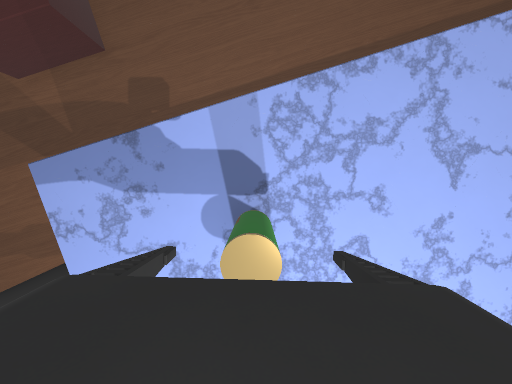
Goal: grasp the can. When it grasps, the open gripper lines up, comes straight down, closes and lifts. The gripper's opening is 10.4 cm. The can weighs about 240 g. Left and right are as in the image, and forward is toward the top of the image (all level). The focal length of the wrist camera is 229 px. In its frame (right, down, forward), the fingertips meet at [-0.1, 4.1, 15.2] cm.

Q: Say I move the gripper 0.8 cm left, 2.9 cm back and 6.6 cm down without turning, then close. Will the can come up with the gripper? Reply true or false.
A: true

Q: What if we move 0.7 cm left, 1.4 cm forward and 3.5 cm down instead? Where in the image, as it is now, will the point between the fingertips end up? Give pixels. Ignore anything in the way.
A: [246, 221]

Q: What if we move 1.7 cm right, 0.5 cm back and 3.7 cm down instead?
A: [275, 244]
